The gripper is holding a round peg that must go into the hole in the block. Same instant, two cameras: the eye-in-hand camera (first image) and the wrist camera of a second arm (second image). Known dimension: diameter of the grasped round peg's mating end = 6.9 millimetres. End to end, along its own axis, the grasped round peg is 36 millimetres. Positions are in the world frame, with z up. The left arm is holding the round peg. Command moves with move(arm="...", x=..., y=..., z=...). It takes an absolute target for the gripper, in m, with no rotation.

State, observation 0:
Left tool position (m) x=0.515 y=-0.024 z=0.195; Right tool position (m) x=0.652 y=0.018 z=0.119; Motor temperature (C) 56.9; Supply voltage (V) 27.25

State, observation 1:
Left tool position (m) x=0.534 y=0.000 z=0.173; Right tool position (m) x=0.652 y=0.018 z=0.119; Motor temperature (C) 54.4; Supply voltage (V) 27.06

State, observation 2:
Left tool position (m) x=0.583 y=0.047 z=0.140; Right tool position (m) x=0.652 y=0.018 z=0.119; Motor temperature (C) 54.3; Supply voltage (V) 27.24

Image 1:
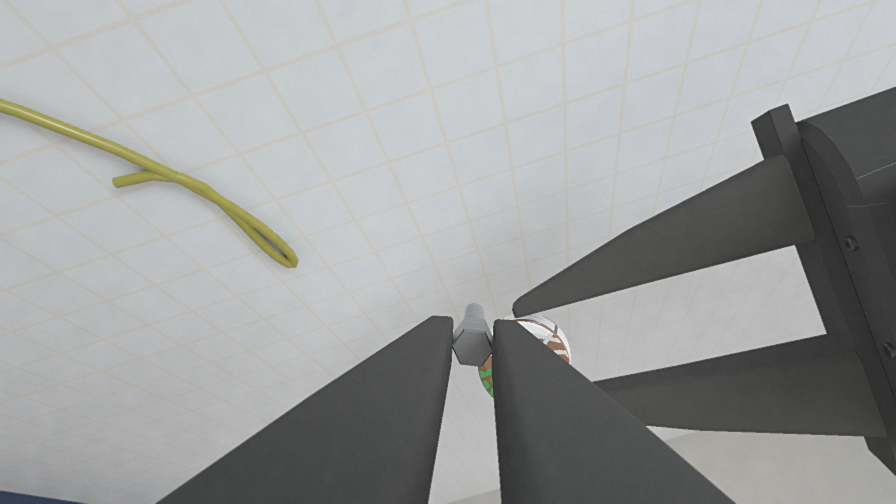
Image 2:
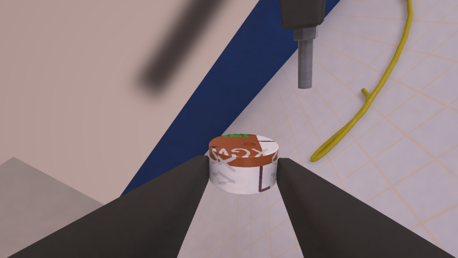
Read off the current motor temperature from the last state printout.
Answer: 54.3 C
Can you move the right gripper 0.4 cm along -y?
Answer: move(arm="right", x=0.652, y=0.014, z=0.119)
